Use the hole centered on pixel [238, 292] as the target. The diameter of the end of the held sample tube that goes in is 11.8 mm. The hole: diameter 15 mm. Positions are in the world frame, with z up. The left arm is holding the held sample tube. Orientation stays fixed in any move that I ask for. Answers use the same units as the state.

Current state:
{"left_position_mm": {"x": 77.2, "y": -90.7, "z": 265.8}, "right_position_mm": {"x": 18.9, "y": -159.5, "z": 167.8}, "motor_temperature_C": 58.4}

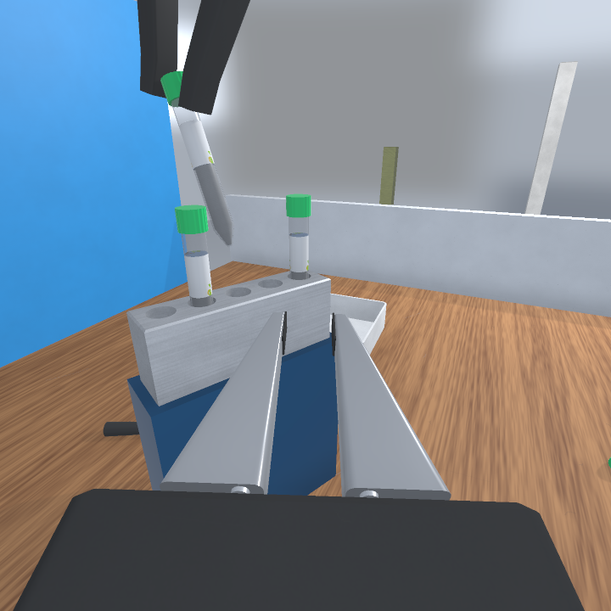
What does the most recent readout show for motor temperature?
58.4 C
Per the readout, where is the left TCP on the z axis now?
265.8 mm
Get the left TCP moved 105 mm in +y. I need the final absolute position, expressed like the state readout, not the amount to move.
{"x": 77.2, "y": 14.3, "z": 265.8}
